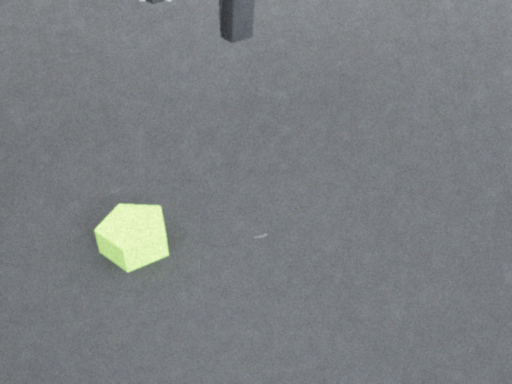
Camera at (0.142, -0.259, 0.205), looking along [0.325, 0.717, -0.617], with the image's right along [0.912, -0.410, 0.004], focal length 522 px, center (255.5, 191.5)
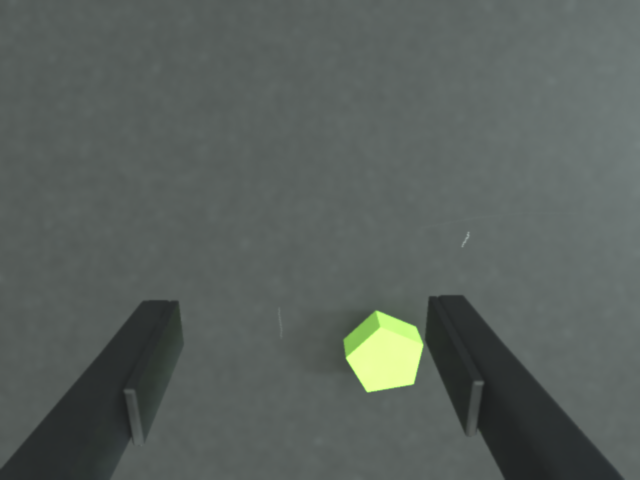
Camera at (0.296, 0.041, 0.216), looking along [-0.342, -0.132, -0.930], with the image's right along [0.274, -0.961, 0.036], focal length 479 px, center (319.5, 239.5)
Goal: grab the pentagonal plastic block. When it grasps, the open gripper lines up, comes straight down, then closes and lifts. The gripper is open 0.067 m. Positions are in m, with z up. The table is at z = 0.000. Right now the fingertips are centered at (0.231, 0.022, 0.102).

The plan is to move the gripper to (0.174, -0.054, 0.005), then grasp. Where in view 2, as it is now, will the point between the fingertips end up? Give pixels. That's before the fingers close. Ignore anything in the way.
(417, 347)

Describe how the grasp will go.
A finger hits the pentagonal plastic block on the way in.
